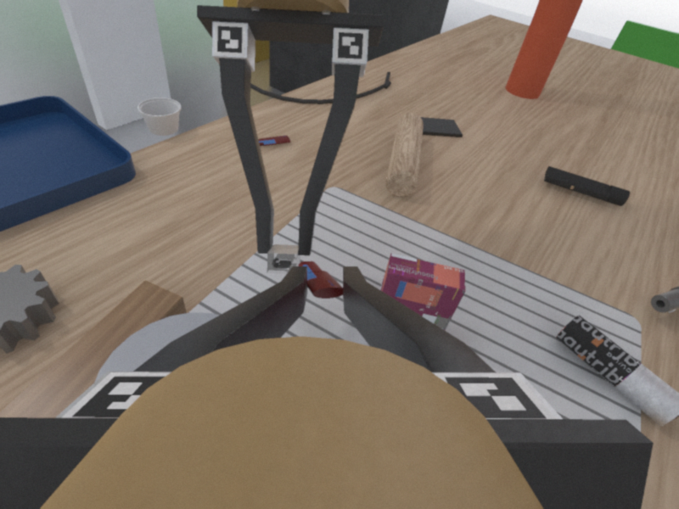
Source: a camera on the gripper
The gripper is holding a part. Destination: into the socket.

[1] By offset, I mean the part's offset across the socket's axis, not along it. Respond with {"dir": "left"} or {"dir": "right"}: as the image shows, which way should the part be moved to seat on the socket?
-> {"dir": "left"}

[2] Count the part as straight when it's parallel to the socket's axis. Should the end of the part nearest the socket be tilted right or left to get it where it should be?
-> right

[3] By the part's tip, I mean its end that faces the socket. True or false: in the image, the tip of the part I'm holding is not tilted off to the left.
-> False
